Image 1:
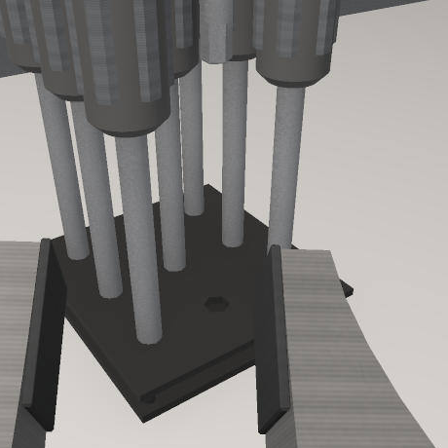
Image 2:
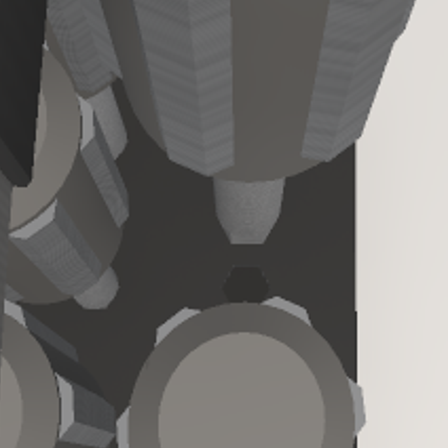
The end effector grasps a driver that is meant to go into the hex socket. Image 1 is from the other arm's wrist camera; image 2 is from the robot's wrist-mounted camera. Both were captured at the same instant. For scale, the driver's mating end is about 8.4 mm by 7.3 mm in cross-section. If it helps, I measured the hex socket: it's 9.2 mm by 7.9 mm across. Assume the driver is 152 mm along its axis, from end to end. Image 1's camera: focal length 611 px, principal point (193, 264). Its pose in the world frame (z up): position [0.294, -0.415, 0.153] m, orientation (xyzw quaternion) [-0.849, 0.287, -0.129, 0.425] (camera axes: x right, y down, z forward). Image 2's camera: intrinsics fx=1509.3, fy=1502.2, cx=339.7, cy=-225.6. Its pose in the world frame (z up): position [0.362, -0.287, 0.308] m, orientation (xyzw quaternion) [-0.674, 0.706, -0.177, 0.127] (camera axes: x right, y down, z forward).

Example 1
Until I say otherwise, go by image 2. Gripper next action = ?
It's lined up and straight, so guide it straight in.
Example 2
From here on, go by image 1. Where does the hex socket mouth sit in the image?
(216, 304)
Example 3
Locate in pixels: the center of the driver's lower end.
(216, 60)
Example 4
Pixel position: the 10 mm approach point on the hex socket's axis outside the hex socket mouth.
(216, 281)
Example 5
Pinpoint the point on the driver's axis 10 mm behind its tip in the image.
(216, 20)
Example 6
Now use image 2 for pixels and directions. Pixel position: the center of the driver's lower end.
(247, 216)
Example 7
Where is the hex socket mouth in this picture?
(246, 286)
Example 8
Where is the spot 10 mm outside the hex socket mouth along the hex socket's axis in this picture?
(246, 280)
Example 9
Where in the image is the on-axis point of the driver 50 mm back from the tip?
(249, 141)
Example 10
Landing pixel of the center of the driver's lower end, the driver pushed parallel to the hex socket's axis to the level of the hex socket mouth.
(246, 286)
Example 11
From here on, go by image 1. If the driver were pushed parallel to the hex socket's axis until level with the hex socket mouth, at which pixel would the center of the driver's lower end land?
(216, 304)
